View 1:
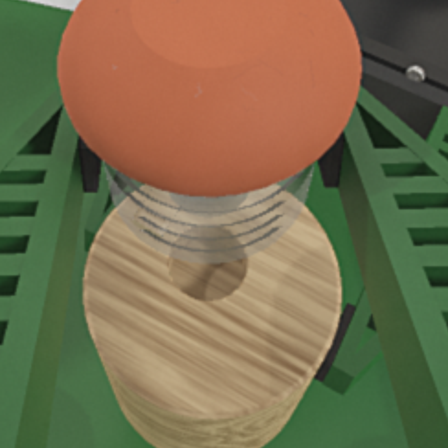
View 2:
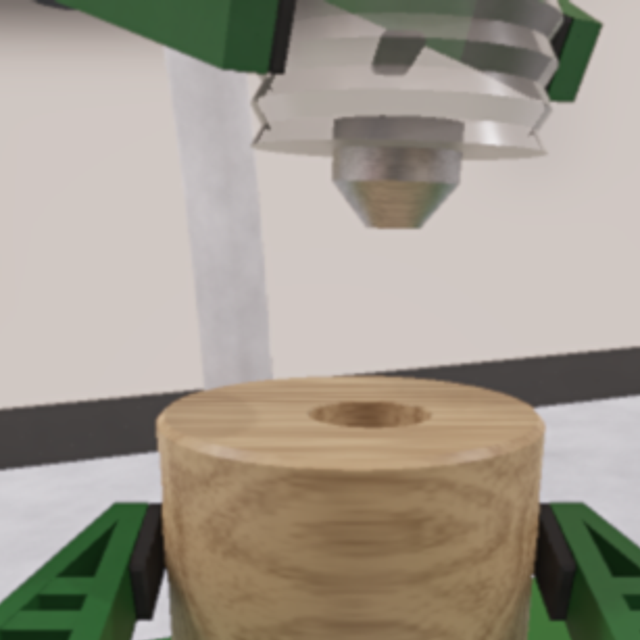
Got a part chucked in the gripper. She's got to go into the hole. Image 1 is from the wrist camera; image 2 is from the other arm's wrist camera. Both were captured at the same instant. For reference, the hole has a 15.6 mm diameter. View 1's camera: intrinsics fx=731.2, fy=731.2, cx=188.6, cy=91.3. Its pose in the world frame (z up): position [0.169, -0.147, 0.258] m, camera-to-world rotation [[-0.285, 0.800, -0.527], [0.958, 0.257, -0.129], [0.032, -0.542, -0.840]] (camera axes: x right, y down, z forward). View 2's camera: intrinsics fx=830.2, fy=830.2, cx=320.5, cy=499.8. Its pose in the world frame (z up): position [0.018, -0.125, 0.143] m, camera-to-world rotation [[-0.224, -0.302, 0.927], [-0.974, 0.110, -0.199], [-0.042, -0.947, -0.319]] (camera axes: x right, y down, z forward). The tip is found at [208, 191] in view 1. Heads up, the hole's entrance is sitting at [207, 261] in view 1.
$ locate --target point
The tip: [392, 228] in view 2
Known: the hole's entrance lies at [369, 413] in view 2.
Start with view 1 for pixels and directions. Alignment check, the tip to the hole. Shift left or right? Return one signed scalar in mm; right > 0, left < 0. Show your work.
Tip at [208, 191], hole at [207, 261]
Gap along the axis ≈ 22.5 mm
Pushed straight in, it lands at [206, 242]
Its miss has a component of 1.9 px left
Scale that way ≈ 5.06 px/mm
Offset = 1.9 / 5.06 = 0.4 mm
So: +0.4
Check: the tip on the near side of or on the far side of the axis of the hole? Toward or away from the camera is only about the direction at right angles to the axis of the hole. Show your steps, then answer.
View 1: tip at [208, 191], hole at [207, 261]
View 2: tip at [392, 228], hole at [369, 413]
Let g be the gap along the axis, d the offset away from view 1's camera, and s the offset to the right in view 1
s ≈ -0.4 mm
In view 1 it looks 11.8 mm out along the axis: 0.36 g + 0.93 d = 11.8
In view 2 it looks 21.3 mm out along the axis: 0.98 g - 0.19 d - 0.11 s = 21.3
Solving: g = 22.5 mm, d = 4.0 mm
So: far side
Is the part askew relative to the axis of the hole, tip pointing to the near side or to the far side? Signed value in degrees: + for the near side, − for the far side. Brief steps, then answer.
If it were straight, the part would be seen about 26° from end-on
It's seen about 28° from end-on
Its rear end leans 28 - 26 = 2° to the far side, so its tip points to the near side
So: +2
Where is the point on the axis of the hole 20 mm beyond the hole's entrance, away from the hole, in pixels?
[209, 218]
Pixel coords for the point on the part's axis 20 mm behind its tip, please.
[208, 129]
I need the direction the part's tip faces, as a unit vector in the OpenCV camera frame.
[0.02, 0.58, 0.81]
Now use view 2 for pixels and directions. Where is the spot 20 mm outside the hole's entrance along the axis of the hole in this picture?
[372, 250]
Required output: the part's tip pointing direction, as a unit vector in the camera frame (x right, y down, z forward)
[-0.03, 0.94, 0.33]
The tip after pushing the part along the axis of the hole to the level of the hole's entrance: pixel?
[387, 419]
